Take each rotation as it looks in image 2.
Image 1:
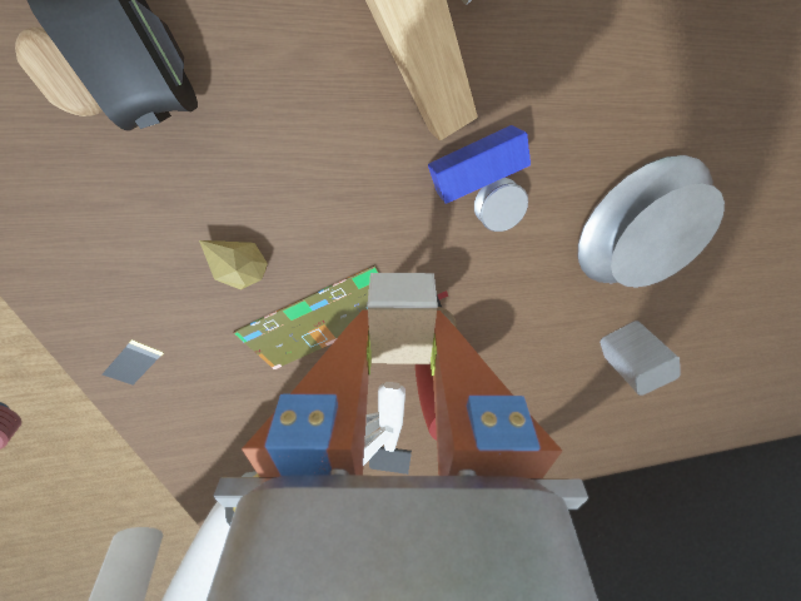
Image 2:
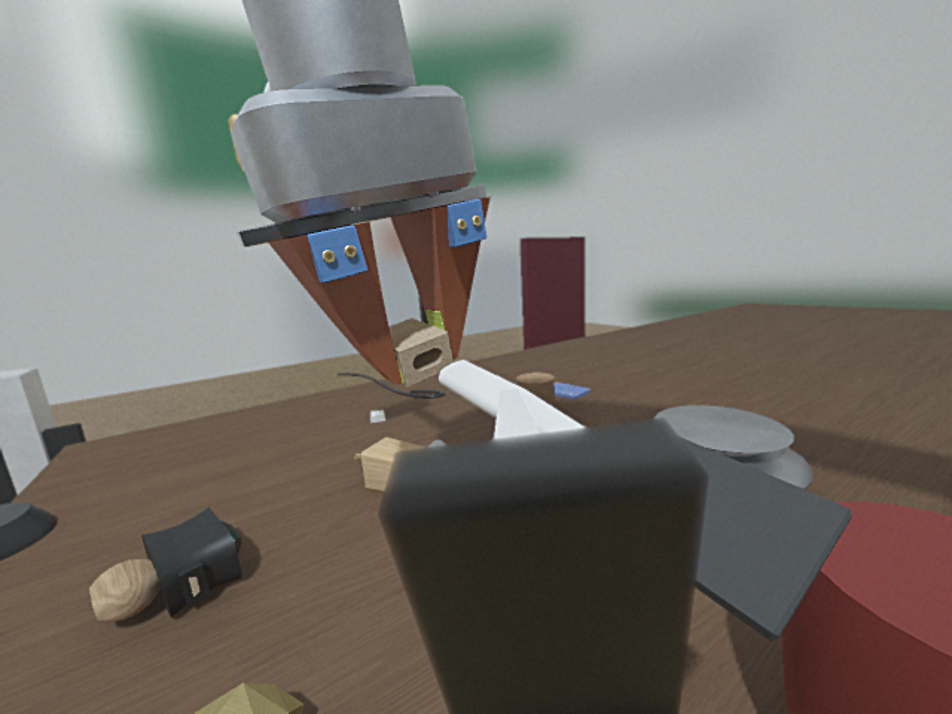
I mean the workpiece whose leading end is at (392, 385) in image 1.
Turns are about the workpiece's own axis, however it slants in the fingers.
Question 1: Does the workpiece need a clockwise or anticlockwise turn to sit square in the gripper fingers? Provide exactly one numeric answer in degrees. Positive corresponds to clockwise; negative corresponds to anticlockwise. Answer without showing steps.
7.1
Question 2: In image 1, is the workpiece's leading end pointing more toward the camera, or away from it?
Toward
